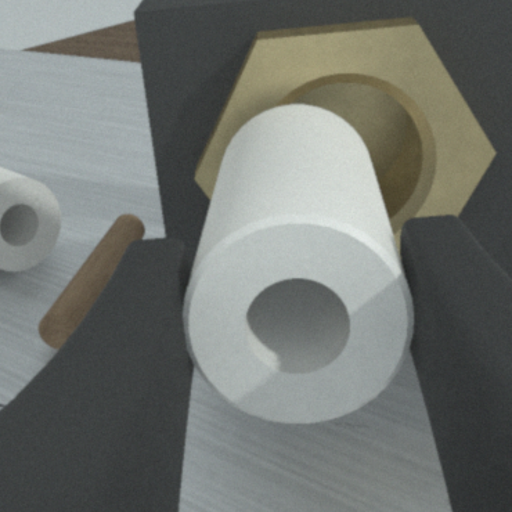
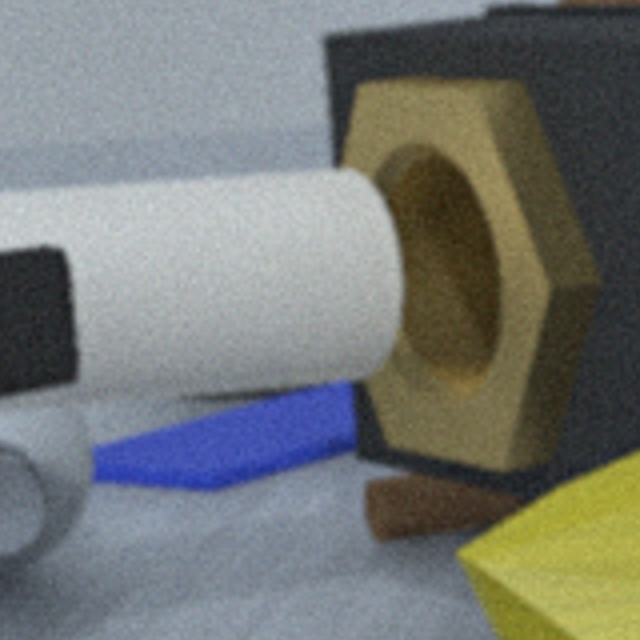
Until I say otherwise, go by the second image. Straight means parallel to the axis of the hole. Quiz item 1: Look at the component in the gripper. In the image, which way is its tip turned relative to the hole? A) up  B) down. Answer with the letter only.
B
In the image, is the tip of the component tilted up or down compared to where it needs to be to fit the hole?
down
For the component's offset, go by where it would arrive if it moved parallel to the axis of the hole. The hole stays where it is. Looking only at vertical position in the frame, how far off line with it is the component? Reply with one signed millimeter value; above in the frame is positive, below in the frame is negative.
+1.4 mm
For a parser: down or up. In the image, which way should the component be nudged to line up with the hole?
down
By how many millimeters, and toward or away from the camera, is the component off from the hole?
8.1 mm away from the camera.
